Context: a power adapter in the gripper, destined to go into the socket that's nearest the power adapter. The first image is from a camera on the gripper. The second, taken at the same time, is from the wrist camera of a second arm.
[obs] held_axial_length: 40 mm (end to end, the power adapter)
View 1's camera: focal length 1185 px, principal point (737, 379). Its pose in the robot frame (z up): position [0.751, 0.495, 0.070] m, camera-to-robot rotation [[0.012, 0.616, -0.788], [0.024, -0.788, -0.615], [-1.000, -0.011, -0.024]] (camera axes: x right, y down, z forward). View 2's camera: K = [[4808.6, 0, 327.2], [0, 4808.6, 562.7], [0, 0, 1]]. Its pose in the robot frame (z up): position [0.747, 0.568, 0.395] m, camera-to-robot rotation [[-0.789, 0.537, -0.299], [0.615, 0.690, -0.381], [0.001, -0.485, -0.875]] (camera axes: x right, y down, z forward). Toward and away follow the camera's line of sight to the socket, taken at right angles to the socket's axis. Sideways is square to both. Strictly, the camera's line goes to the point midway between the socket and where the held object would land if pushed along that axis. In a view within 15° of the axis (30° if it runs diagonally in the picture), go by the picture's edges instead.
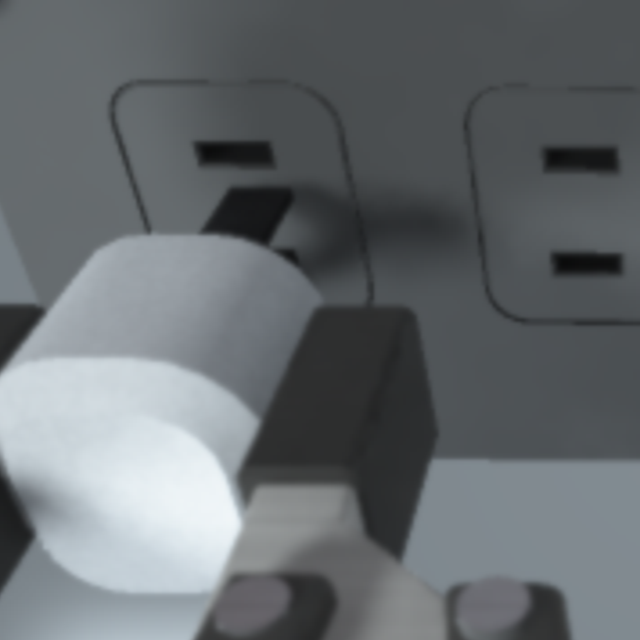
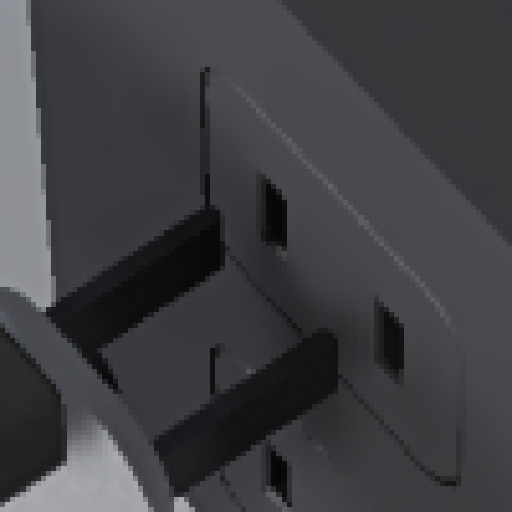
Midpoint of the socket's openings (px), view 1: (248, 209)
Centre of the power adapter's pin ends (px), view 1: (277, 244)
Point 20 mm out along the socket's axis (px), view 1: (181, 317)
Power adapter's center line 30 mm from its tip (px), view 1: (175, 428)
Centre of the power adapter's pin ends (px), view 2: (276, 294)
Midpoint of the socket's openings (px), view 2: (330, 279)
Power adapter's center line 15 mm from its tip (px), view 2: (100, 410)
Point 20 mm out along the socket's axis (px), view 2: (93, 436)
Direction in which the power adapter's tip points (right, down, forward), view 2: [0.79, -0.54, 0.30]
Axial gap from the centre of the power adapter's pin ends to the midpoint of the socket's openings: 2.4 mm
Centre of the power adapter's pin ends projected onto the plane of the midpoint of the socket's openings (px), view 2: (304, 276)
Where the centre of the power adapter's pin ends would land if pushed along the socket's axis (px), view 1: (283, 232)
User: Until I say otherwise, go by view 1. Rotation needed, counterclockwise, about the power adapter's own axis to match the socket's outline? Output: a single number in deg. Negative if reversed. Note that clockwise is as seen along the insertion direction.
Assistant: -1
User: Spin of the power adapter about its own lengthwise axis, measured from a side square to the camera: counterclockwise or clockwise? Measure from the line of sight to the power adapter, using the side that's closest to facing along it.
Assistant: Counterclockwise
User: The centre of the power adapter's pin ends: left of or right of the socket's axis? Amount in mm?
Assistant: Right, 4.2 mm
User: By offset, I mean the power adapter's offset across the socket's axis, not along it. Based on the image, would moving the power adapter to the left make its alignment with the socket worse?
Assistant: No
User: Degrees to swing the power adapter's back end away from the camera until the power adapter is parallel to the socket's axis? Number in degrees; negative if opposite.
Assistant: 0
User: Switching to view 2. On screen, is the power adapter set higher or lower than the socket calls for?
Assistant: higher
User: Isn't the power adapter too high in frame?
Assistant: Yes
